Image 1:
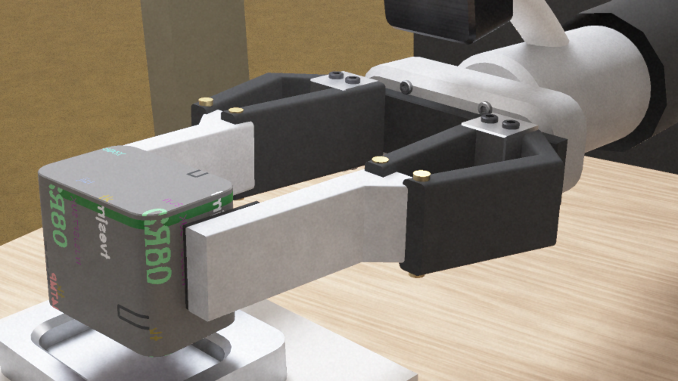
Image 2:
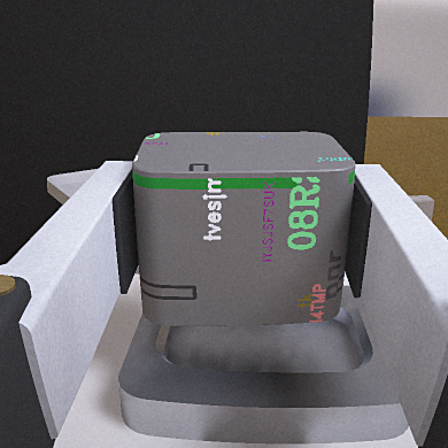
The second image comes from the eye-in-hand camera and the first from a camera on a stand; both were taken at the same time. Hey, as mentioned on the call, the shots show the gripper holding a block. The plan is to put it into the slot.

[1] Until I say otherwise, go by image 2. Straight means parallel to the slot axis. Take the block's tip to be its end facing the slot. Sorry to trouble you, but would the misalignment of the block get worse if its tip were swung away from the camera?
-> Yes
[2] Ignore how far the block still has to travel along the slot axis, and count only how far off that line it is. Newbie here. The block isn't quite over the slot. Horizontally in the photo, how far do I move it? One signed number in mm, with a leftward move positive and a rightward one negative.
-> -7 mm
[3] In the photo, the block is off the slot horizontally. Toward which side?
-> The left side
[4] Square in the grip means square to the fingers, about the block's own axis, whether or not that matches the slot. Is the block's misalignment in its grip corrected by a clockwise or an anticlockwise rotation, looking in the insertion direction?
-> Clockwise
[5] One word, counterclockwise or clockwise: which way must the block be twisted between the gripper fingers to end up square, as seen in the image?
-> clockwise
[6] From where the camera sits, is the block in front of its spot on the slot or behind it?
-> in front
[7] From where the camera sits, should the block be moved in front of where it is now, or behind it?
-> behind
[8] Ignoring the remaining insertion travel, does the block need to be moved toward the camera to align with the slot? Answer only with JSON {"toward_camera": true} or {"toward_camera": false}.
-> {"toward_camera": false}
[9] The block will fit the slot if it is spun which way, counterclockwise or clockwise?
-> clockwise
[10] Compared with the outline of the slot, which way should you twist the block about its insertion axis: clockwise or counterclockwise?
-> Twist it clockwise.
